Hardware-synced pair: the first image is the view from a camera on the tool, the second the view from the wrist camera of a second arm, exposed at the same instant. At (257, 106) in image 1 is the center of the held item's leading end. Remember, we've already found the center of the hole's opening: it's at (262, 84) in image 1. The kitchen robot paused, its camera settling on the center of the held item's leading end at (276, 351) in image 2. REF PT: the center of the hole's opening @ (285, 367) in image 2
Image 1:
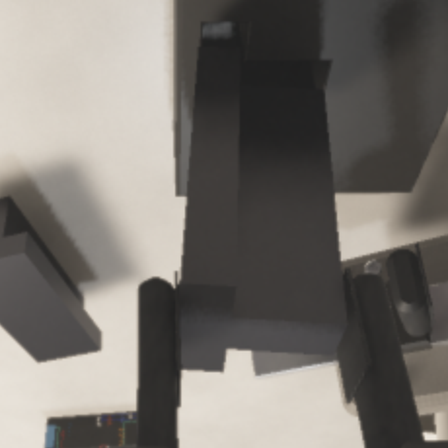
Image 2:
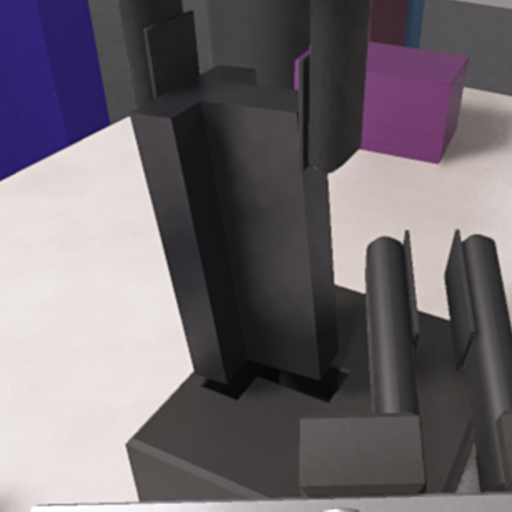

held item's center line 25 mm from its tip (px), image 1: (258, 181)
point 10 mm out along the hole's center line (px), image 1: (267, 110)
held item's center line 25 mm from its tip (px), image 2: (265, 268)
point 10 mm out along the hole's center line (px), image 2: (285, 338)
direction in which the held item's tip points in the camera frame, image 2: [0.04, 0.80, 0.60]
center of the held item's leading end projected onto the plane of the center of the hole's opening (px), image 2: (276, 368)
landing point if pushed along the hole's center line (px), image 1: (255, 90)
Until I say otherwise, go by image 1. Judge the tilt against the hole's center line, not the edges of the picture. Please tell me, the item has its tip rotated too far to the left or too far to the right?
Too far to the right.
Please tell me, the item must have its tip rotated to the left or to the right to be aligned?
To the left.
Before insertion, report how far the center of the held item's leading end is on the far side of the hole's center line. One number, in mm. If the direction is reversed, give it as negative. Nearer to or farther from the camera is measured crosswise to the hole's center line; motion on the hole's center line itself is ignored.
1.1
